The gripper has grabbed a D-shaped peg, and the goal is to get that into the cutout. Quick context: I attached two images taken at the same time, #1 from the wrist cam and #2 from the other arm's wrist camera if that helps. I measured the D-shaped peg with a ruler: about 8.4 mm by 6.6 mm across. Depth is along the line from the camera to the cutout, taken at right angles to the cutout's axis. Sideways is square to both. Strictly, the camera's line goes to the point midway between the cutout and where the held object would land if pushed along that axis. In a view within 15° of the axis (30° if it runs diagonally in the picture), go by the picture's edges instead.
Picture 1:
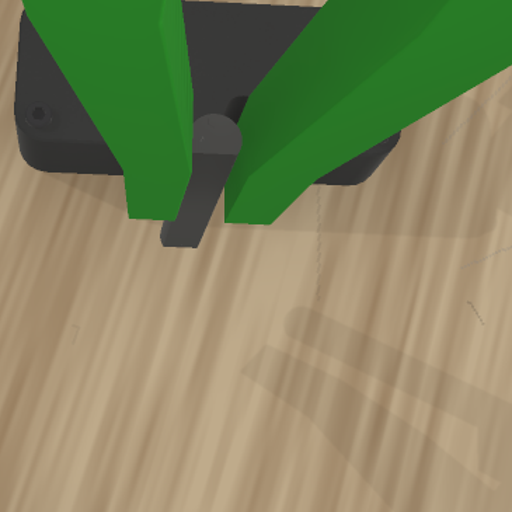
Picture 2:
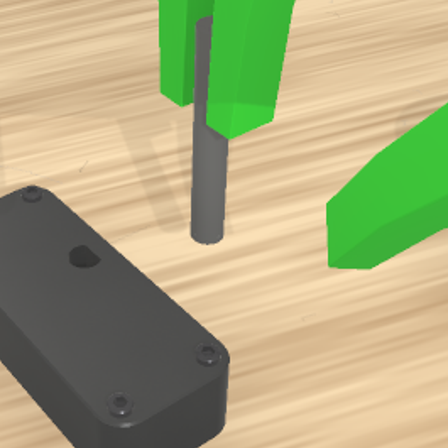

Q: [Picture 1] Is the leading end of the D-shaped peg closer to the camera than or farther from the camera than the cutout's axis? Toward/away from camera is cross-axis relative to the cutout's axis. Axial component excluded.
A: closer

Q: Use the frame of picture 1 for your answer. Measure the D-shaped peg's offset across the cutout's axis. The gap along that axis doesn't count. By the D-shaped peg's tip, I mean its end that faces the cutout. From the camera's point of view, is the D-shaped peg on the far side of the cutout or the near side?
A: The near side

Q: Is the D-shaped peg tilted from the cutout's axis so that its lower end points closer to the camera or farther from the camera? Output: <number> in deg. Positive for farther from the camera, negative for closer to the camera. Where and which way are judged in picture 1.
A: 0

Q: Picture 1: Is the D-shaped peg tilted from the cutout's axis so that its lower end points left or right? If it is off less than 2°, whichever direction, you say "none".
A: none

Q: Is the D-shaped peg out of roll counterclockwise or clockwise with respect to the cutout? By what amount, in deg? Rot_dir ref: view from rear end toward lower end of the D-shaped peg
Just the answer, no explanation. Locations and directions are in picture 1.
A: 0°
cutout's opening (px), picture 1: [244, 114]
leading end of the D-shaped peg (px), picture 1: [180, 236]
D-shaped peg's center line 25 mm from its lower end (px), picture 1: [192, 201]
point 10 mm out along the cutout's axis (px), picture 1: [251, 96]
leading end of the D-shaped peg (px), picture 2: [207, 233]
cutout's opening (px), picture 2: [84, 256]
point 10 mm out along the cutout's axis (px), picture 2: [82, 225]
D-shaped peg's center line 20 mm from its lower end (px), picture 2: [209, 170]
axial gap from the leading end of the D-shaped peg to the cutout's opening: 0.17 cm
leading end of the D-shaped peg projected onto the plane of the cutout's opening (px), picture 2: [206, 239]
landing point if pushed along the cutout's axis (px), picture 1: [179, 238]

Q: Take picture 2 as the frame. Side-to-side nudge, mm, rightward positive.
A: -30.7 mm

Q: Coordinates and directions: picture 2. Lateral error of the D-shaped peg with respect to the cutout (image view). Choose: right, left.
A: Right
